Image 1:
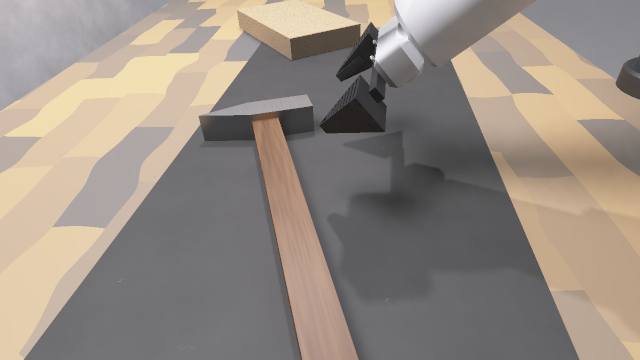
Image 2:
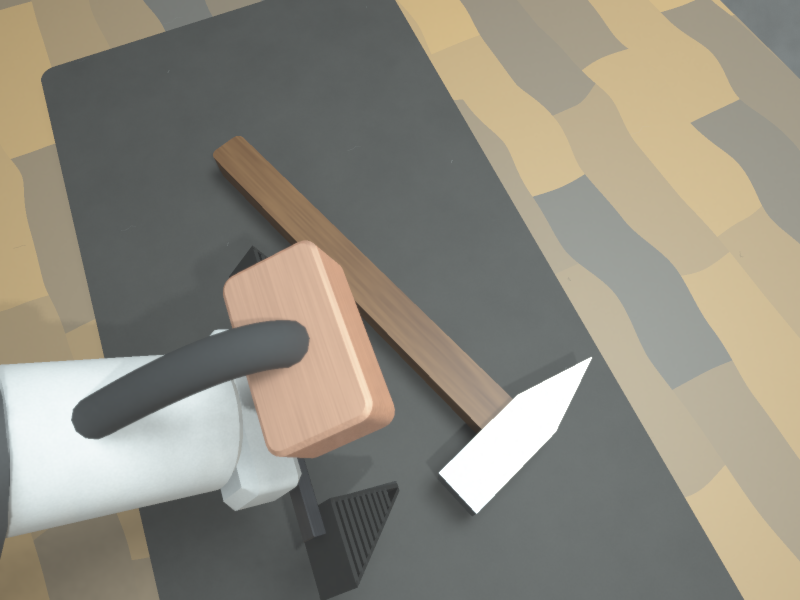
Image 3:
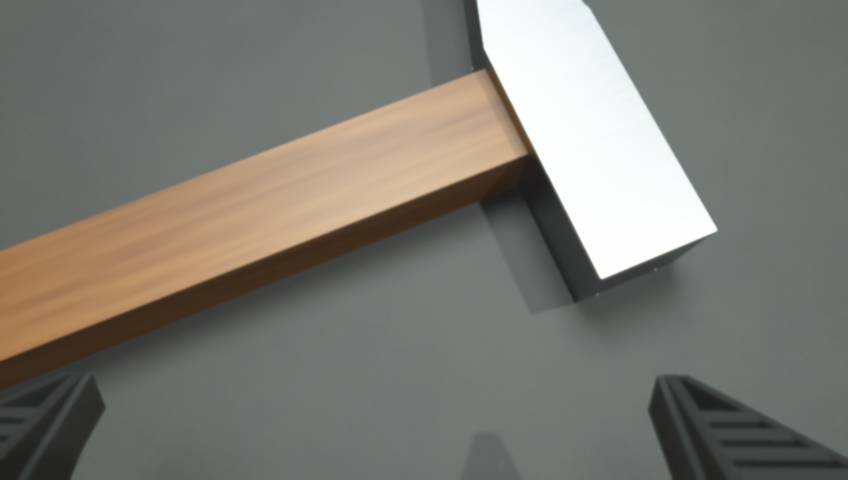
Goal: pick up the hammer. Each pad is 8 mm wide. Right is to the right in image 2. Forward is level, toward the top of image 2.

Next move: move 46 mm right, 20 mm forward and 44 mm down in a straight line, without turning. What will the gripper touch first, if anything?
The hammer
